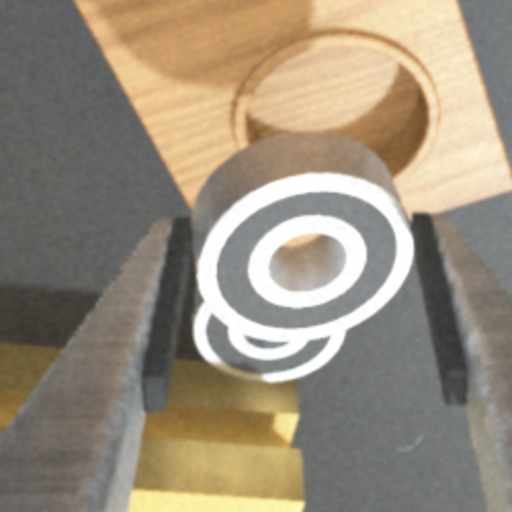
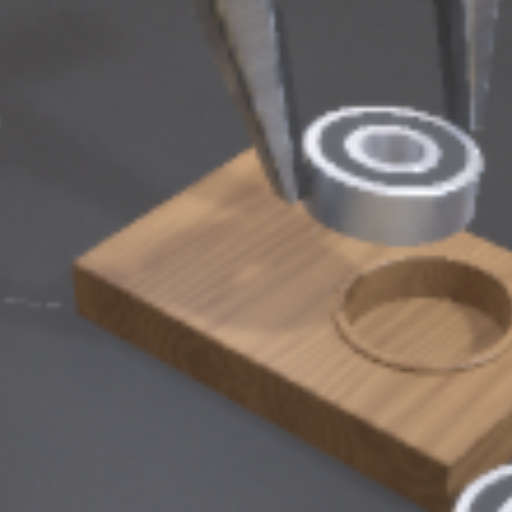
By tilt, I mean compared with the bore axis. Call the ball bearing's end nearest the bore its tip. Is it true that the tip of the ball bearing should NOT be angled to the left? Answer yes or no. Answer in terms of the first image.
yes
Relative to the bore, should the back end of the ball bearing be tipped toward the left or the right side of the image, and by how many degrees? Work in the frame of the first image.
Toward the left side, 7.3 degrees
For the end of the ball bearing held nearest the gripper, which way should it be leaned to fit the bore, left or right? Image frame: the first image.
left
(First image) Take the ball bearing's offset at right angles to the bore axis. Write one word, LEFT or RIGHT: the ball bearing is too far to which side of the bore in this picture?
LEFT
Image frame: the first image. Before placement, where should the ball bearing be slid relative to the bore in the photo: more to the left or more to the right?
It should be slid more to the right.
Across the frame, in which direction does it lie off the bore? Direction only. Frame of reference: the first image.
left
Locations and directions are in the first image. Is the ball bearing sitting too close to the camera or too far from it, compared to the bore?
Too close
